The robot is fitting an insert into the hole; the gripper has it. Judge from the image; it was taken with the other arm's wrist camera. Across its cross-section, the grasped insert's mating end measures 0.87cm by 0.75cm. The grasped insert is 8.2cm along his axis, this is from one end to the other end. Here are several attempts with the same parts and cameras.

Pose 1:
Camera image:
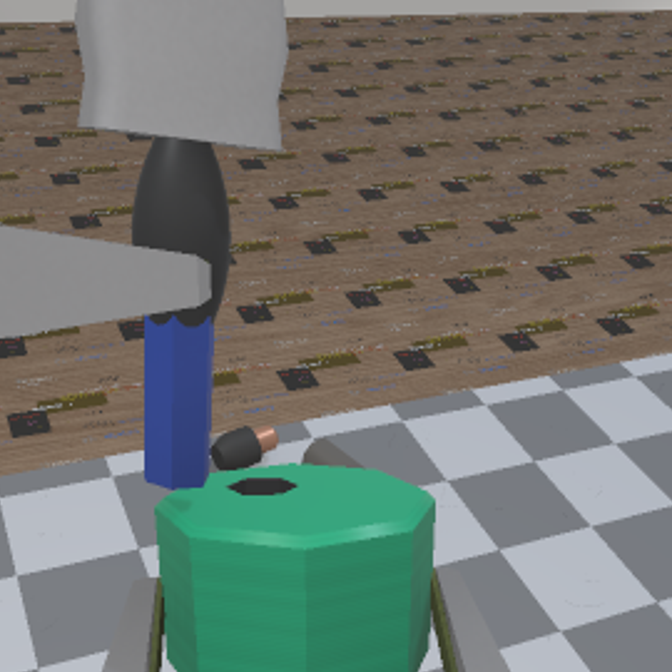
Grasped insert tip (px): (177, 479)
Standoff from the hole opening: 0.0032 m

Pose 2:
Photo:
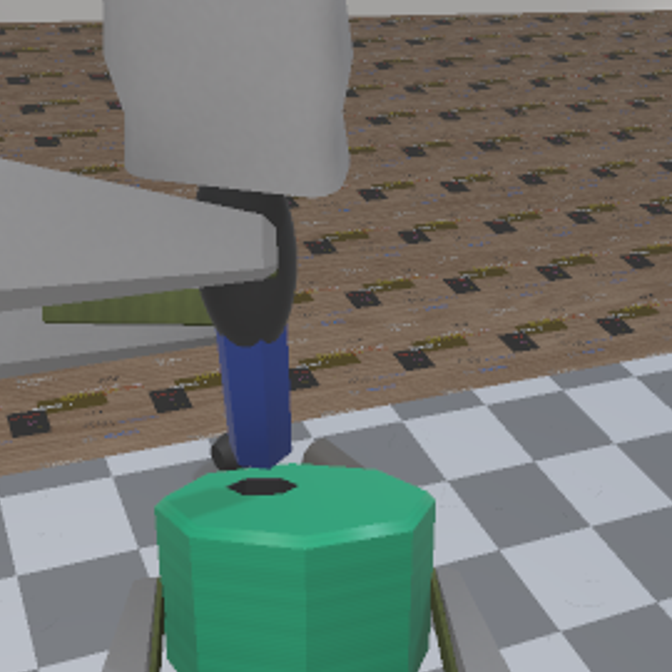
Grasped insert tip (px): (260, 449)
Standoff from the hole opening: 0.0057 m

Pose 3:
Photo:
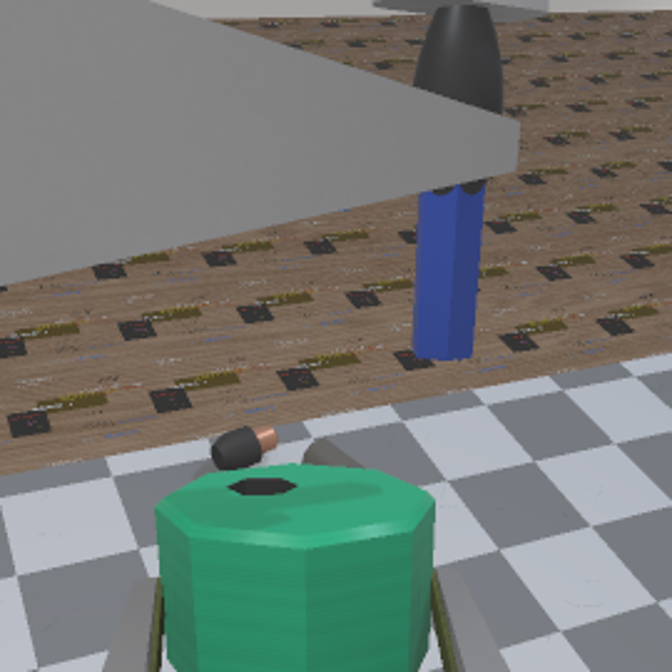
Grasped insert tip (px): (441, 355)
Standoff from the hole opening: 0.0175 m

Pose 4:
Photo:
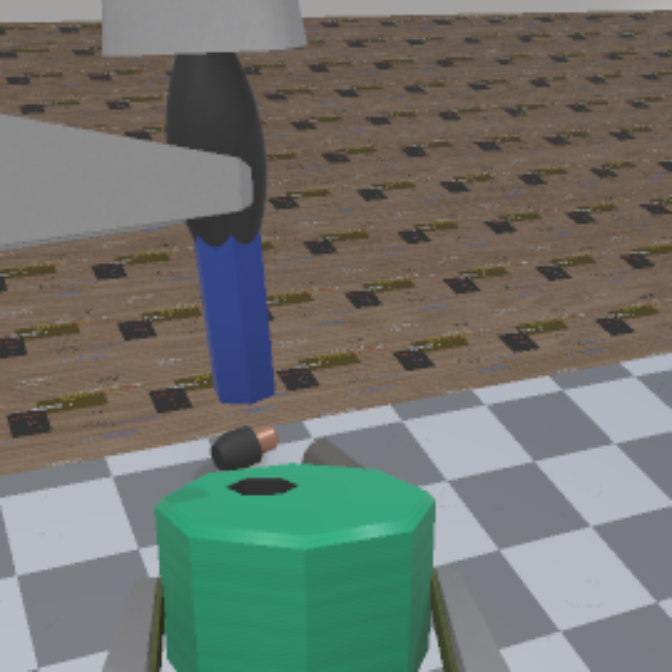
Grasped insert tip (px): (244, 393)
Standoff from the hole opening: 0.0128 m

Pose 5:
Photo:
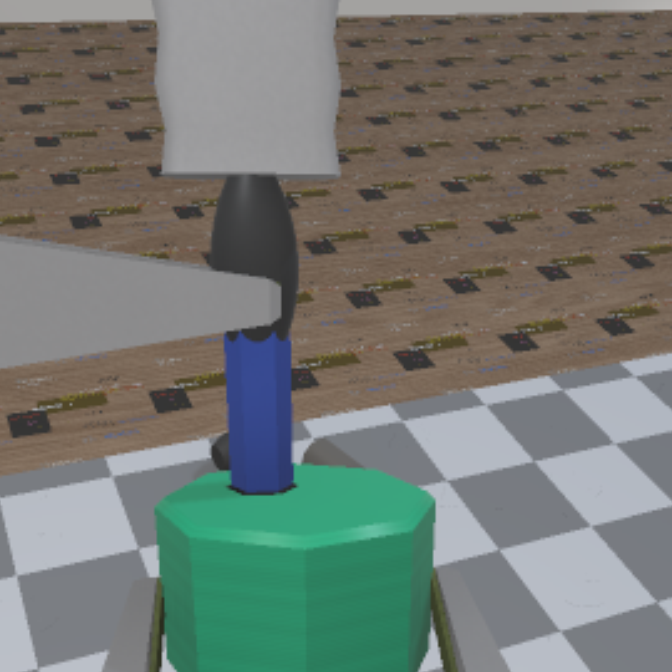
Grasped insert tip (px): (262, 485)
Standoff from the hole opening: 0.0002 m

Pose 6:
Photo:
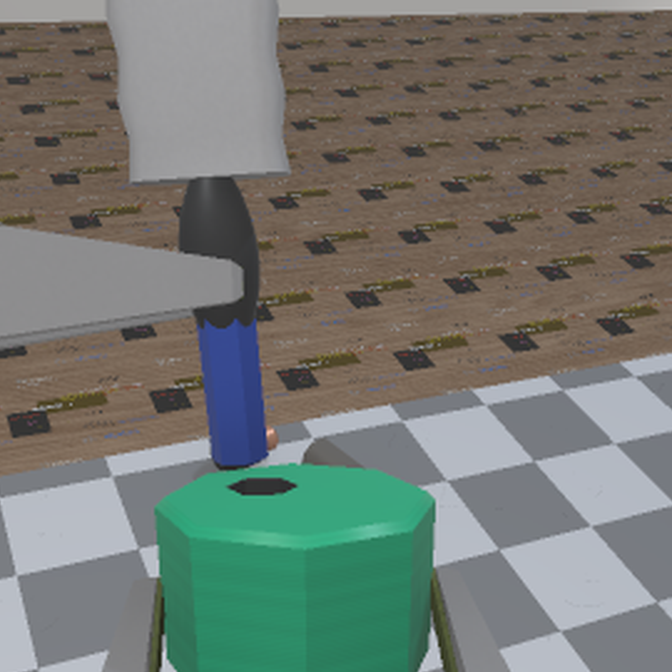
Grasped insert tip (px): (240, 459)
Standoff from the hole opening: 0.0008 m

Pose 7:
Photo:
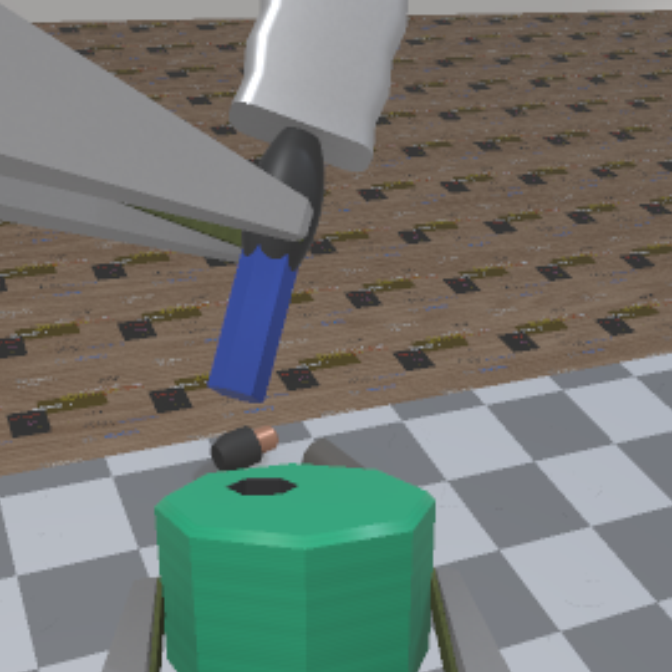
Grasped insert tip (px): (235, 395)
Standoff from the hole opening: 0.0105 m
